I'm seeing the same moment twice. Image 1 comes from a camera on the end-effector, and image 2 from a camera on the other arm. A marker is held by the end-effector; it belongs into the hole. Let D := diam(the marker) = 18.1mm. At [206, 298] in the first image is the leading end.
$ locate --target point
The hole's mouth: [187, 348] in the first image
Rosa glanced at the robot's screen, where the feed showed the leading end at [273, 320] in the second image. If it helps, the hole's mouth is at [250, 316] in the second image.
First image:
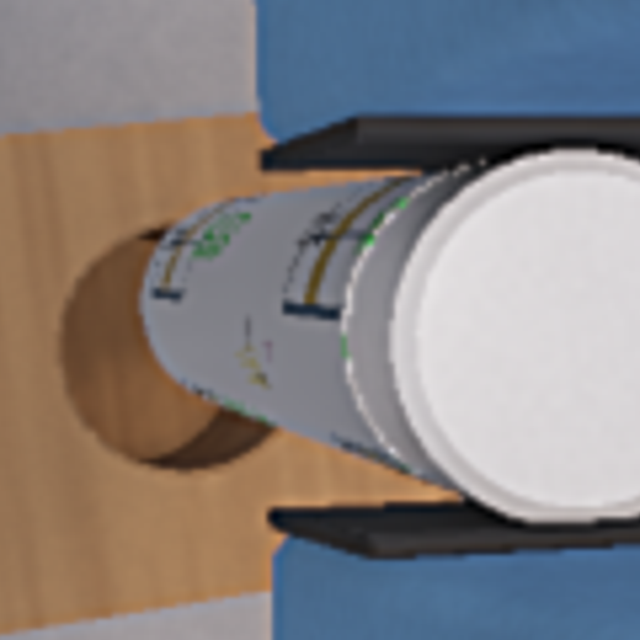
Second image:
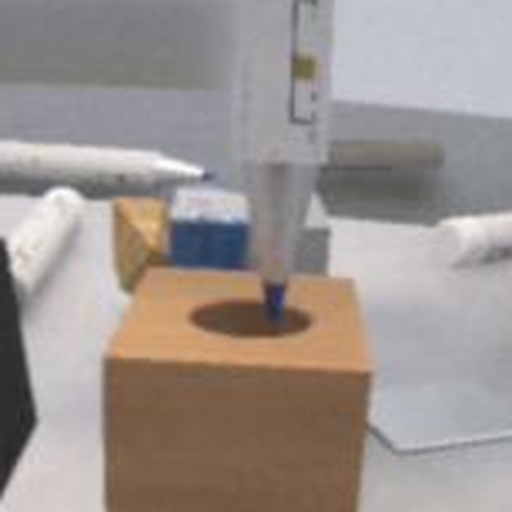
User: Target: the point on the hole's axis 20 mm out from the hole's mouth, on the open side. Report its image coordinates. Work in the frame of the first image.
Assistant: [242, 347]
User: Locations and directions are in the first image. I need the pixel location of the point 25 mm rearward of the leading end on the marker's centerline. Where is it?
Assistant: [241, 302]
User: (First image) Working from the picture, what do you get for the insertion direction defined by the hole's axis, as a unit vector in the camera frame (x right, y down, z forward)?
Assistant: [-0.45, 0.00, 0.89]
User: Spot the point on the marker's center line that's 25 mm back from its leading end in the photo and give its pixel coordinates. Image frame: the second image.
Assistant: [278, 189]
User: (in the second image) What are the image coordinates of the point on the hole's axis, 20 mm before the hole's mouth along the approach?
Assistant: [255, 215]
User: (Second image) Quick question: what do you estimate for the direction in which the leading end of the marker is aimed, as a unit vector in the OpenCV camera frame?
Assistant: [-0.03, 0.97, 0.26]
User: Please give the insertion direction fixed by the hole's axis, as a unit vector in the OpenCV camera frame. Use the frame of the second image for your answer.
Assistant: [-0.05, 0.92, 0.38]
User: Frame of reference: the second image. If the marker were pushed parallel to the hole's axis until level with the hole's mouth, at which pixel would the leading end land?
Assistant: [273, 321]
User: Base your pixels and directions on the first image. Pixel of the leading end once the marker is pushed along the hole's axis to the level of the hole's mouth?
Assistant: [205, 298]
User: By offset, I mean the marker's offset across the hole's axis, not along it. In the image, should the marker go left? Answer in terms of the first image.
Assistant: Yes
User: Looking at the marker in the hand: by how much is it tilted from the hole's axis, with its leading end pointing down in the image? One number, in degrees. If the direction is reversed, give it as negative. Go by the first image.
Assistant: -2
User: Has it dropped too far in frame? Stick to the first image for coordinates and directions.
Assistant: No
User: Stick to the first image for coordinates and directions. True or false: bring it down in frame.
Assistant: True
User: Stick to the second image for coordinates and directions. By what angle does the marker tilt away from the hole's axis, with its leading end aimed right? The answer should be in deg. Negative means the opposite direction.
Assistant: 1
